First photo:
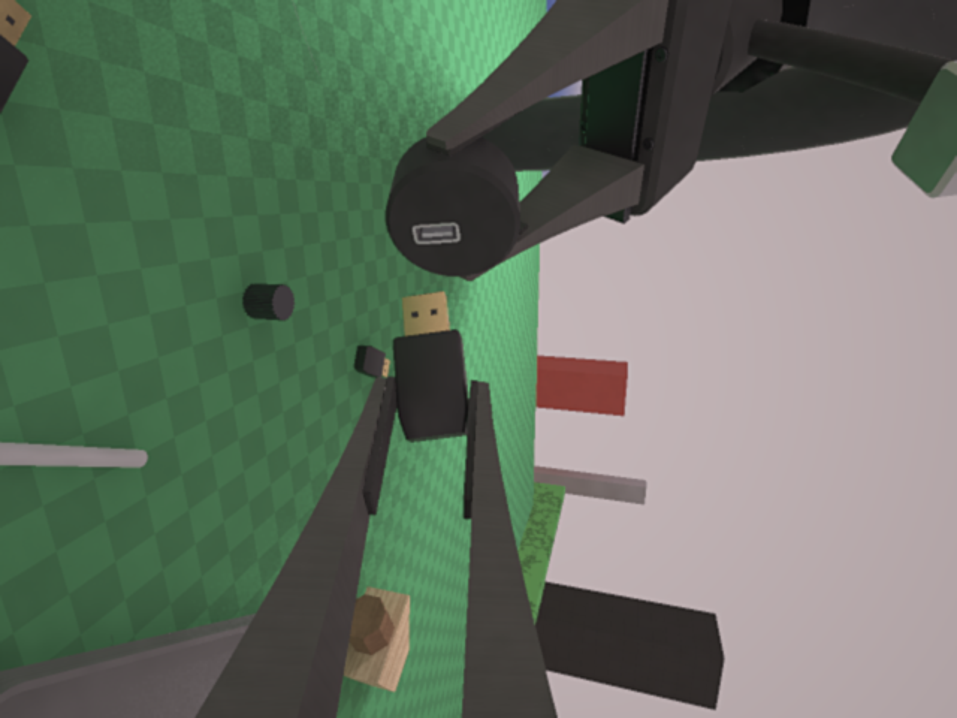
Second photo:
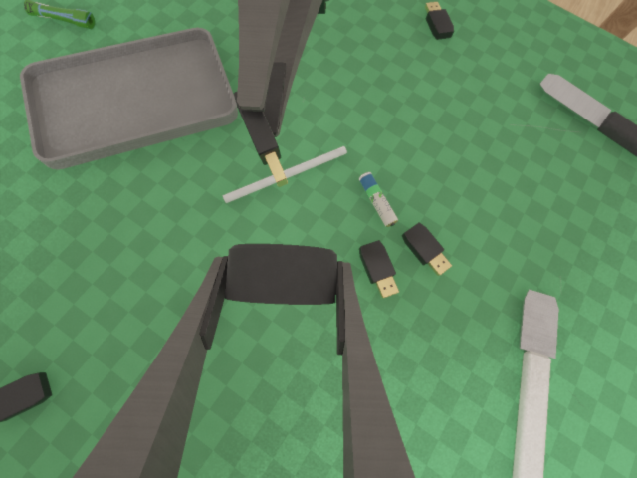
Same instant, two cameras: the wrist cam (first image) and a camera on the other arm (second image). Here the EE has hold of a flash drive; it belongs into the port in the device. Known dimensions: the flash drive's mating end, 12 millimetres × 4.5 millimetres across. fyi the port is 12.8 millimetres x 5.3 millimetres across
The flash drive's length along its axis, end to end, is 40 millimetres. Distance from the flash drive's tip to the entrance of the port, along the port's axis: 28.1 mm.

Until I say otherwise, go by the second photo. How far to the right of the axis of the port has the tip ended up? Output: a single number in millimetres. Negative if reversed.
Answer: -1.0
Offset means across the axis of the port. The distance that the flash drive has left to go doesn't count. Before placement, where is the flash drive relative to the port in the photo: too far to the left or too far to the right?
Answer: It's too far to the left.
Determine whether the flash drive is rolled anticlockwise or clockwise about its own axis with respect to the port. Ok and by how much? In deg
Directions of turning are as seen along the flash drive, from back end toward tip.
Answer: Anticlockwise, 0.5 degrees
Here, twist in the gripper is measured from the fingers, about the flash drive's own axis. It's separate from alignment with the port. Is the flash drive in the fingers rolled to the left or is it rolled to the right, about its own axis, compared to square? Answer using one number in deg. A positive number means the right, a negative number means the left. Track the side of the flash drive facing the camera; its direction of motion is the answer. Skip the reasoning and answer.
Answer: 5.6
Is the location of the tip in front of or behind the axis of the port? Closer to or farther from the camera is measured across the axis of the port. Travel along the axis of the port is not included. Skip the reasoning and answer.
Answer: Behind
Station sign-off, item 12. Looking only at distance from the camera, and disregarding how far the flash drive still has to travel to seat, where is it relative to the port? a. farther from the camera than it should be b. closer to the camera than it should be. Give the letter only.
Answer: a
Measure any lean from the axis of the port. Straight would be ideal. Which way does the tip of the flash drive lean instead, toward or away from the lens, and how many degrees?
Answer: Away from the lens, 3.0°
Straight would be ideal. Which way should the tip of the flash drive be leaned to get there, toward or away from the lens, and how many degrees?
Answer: Toward the lens, 3.0°
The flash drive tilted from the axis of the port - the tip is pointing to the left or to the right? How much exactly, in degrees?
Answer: Right, 26.6 degrees
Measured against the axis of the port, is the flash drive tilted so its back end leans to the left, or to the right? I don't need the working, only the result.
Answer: Left
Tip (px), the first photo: (424, 297)
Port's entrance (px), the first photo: (436, 233)
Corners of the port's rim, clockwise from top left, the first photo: (414, 228), (455, 225), (457, 239), (418, 242)
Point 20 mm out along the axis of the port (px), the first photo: (430, 274)
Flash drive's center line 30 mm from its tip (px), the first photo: (433, 401)
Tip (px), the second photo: (282, 183)
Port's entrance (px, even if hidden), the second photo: (281, 249)
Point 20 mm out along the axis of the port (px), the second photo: (283, 201)
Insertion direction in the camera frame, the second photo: [-0.04, 0.99, -0.11]
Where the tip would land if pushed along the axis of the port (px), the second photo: (278, 249)
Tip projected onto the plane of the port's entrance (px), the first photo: (432, 237)
